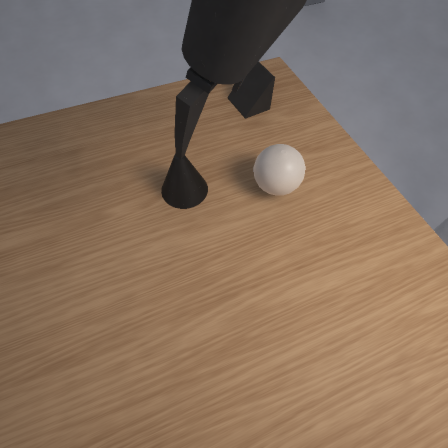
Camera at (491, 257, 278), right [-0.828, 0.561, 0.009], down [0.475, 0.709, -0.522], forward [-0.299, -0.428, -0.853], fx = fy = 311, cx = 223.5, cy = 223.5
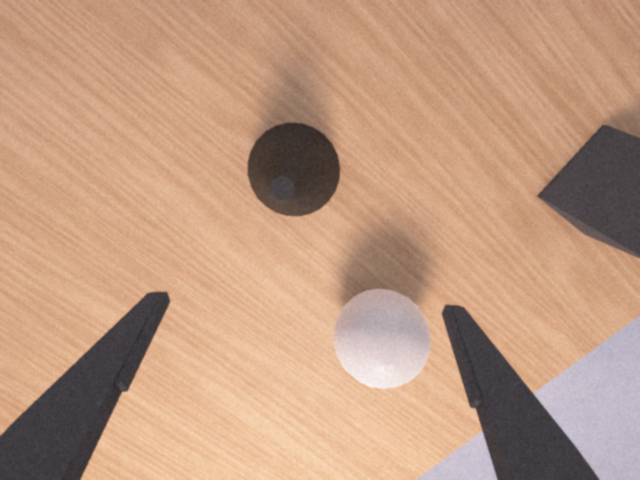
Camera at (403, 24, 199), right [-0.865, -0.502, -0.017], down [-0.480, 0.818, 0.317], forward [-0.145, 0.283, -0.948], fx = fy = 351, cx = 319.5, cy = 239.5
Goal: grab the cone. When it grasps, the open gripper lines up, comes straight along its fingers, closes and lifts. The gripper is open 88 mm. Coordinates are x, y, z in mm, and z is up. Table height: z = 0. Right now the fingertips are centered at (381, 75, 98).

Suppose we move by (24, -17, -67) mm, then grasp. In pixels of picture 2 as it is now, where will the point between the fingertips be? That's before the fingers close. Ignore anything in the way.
(286, 183)

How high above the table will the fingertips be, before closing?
31 mm

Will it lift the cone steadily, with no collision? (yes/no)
yes
